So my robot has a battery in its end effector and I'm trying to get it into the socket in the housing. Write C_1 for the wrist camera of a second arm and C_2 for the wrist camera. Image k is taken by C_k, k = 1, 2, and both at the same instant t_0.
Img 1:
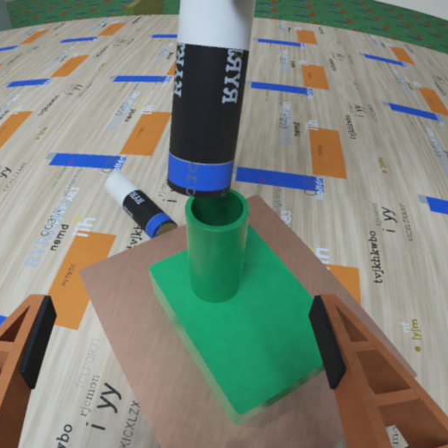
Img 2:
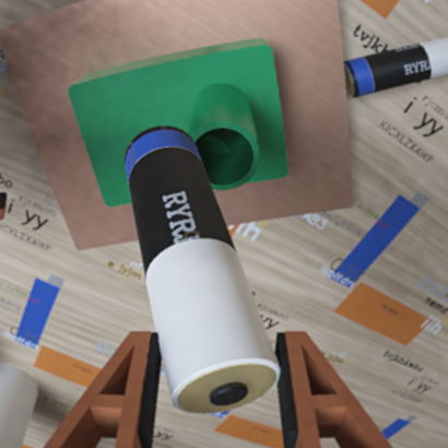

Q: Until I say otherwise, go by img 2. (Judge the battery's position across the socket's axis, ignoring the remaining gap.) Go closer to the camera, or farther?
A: Farther.
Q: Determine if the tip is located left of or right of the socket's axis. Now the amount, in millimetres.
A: Left, 17.2 mm
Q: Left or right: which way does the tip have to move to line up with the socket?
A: Right
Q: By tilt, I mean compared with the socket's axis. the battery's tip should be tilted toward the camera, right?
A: no
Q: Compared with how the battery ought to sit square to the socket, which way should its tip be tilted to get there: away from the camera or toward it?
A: Away from the camera
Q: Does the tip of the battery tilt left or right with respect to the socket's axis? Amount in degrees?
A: Left, 16°
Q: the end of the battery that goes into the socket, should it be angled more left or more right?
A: right
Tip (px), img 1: (198, 185)
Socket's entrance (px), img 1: (217, 206)
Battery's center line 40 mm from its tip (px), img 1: (213, 43)
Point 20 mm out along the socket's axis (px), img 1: (217, 165)
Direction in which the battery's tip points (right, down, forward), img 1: [-0.08, 0.83, 0.55]
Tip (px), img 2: (160, 155)
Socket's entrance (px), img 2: (222, 157)
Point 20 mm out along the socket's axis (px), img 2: (222, 185)
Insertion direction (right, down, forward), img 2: [0.00, -0.60, 0.80]
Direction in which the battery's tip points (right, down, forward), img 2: [-0.25, -0.74, 0.62]
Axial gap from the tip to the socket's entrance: 27.6 mm
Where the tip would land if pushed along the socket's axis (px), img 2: (170, 121)
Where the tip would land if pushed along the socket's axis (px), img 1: (200, 245)
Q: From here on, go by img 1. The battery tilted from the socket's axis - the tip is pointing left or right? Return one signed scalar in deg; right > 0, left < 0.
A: -7
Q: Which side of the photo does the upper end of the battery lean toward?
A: The right.
